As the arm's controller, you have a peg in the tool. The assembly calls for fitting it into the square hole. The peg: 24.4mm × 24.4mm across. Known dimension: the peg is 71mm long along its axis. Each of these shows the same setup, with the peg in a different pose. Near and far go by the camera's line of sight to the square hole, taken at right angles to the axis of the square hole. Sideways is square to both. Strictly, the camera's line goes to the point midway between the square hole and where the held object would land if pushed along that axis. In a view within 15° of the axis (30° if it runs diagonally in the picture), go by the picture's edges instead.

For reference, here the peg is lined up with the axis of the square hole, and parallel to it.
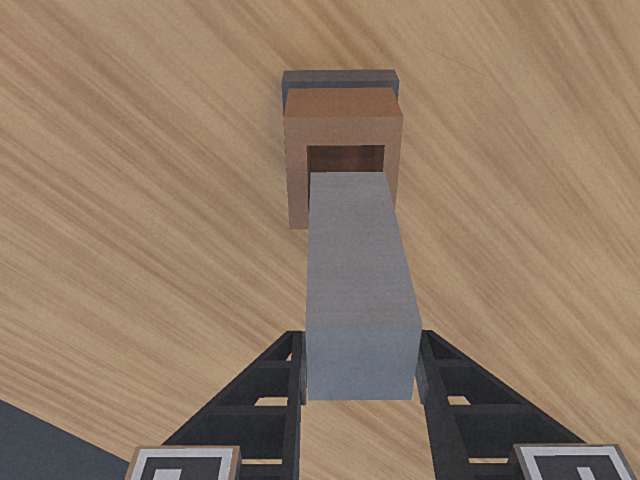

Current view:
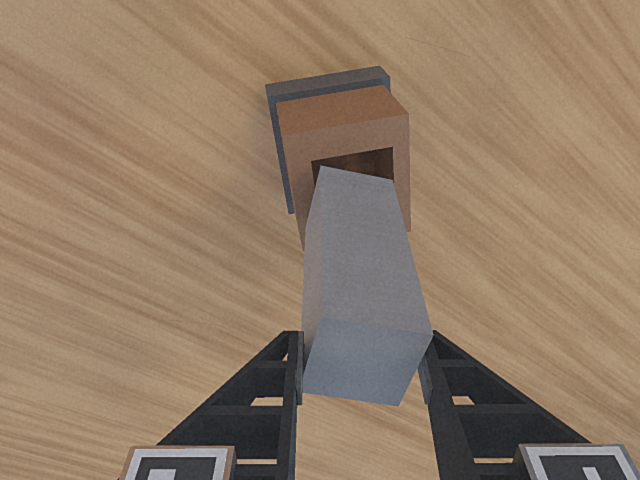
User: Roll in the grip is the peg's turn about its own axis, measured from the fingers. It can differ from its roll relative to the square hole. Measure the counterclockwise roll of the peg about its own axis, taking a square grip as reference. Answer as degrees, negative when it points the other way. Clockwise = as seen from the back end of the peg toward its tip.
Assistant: -13.0

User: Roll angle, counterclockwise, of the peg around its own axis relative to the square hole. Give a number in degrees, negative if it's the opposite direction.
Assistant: -19.3

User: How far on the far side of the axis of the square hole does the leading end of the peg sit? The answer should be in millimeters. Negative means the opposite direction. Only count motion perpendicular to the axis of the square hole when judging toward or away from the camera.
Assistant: 1.0

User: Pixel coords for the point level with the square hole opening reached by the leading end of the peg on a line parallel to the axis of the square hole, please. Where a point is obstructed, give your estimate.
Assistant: [345, 197]

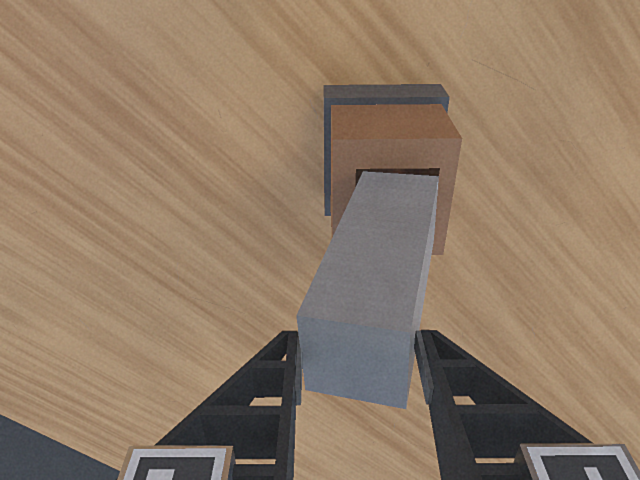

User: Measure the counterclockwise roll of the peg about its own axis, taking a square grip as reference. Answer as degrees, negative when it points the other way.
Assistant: 3.3

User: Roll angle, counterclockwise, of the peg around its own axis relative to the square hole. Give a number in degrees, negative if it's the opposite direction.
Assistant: 3.2

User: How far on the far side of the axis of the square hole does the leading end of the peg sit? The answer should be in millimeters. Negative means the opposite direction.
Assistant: -1.6

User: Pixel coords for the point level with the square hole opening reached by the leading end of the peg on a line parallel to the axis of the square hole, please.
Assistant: [397, 200]

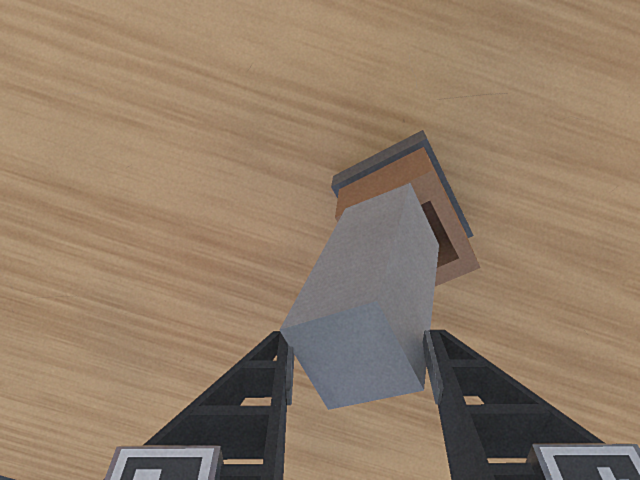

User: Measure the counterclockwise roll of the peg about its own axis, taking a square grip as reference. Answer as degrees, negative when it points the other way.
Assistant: 27.6

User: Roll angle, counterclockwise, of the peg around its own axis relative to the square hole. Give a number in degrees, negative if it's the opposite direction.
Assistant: -1.7

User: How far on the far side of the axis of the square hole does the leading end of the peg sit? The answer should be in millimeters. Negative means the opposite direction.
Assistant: -18.1

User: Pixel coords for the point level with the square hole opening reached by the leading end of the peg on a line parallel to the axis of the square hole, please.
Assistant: [389, 205]

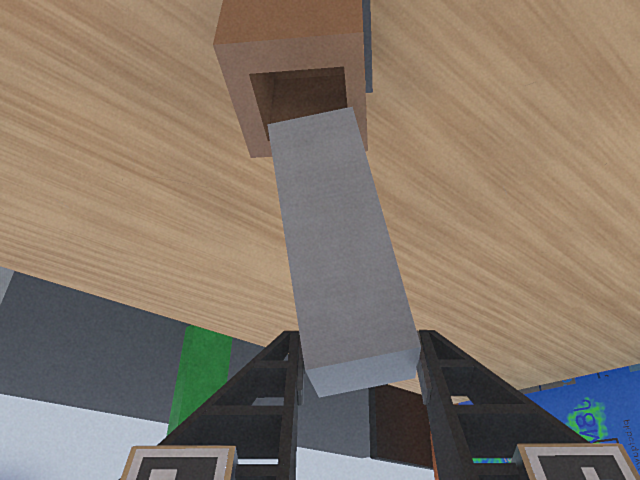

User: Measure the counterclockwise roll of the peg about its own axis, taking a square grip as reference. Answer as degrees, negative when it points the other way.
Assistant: 6.2

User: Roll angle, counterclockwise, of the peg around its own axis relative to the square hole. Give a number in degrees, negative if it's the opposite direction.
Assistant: 0.5

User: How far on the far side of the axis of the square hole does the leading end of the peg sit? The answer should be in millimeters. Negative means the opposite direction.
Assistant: 2.7

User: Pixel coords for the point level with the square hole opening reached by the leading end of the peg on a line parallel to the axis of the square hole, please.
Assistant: [316, 114]

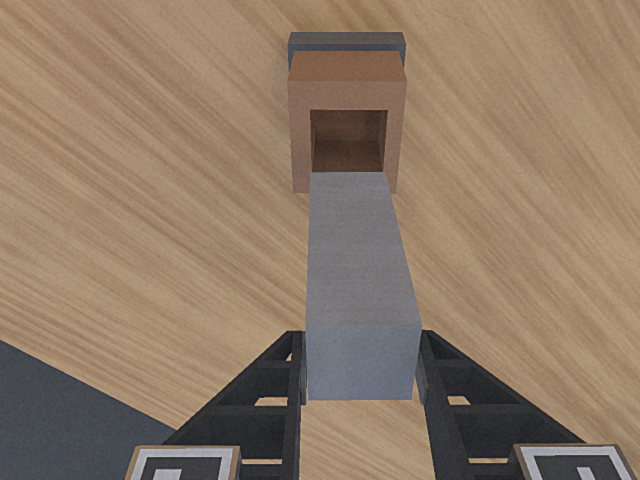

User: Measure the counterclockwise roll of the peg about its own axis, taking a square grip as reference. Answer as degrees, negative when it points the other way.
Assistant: 0.0

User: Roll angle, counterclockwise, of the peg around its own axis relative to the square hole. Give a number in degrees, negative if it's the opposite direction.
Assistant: 0.0

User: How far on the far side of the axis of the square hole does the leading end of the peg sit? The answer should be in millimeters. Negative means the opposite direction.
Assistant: 8.3

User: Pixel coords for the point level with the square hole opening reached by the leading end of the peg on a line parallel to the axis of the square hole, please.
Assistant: [346, 164]
